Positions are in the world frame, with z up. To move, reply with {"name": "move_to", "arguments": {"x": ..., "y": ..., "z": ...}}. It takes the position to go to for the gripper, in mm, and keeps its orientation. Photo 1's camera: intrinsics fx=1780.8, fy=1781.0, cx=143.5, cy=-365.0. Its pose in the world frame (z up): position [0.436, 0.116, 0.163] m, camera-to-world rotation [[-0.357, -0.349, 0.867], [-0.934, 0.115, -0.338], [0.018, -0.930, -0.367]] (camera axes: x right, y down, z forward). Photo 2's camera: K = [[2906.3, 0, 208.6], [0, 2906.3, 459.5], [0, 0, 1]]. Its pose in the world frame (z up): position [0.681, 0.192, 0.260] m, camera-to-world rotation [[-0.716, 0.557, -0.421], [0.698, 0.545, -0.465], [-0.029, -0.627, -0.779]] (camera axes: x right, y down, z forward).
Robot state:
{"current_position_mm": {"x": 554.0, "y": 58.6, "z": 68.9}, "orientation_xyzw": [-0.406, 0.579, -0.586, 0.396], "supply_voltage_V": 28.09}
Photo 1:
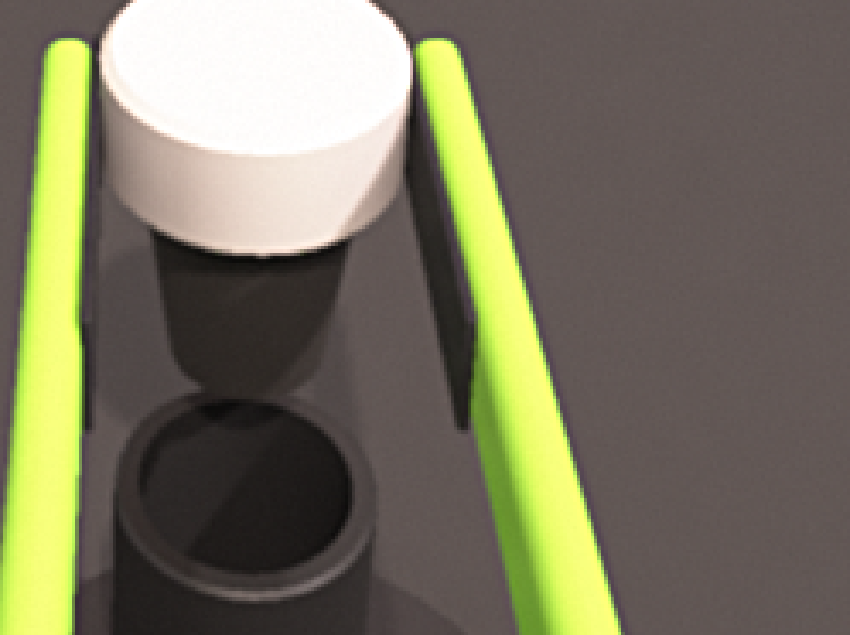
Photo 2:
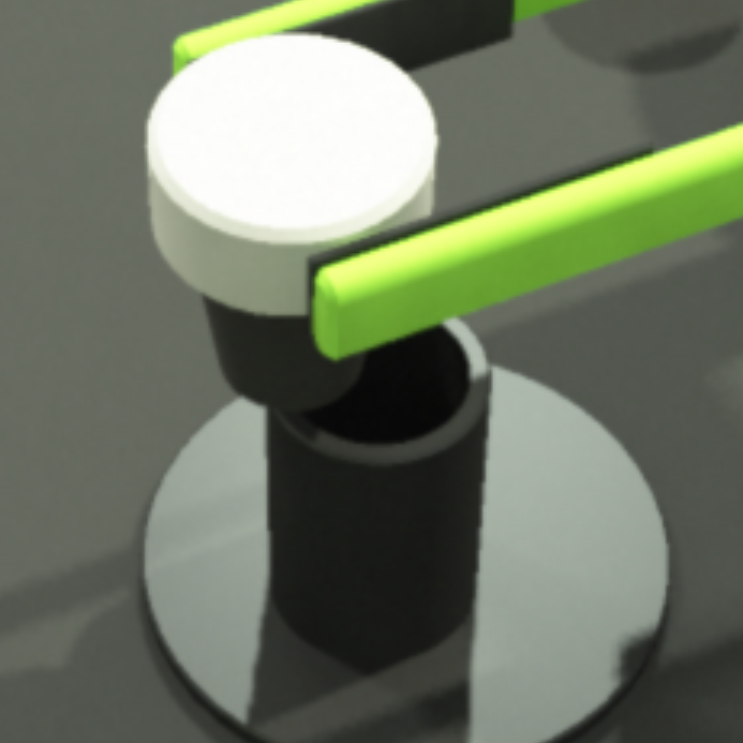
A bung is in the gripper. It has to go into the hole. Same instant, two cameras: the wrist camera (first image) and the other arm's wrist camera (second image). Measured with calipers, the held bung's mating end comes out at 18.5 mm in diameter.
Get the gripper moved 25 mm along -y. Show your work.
Now at {"x": 554.0, "y": 58.6, "z": 68.9}
Move by {"x": 0.0, "y": -25.0, "z": 0.0}
x: 554.0 + 0.0 = 554.0
y: 58.6 - 25.0 = 33.6
z: 68.9 + 0.0 = 68.9
Answer: {"name": "move_to", "arguments": {"x": 554.0, "y": 33.6, "z": 68.9}}
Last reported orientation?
[-0.406, 0.579, -0.586, 0.396]
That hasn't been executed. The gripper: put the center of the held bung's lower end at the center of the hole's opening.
{"name": "move_to", "arguments": {"x": 545.3, "y": 62.3, "z": 61.9}}
